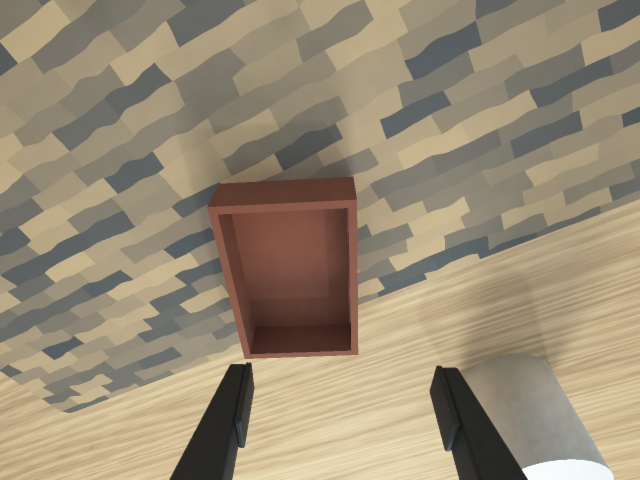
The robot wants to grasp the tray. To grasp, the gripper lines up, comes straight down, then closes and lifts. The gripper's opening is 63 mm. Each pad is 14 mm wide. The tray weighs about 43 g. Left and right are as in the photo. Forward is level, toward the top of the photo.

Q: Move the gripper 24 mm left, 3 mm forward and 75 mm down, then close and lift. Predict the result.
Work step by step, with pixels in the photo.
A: Open fingertips: (227, 246) and (352, 248)
Their height above the table: 15 mm
Way in: a finger hits the tray at (222, 267).
Answer: A finger hits the tray on the way in.

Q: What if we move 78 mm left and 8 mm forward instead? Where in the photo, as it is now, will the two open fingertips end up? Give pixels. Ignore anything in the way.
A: (23, 360) and (208, 363)

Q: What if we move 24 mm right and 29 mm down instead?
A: (322, 315) and (474, 318)

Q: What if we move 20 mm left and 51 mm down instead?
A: (225, 281) and (361, 283)

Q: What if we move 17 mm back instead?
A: (257, 404) and (425, 407)

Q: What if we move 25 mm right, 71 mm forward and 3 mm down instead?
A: (326, 189) and (570, 193)

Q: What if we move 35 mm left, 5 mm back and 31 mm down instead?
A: (183, 320) and (332, 323)

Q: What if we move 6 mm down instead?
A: (255, 362) and (428, 364)

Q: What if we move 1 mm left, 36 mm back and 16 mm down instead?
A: (264, 396) and (409, 398)
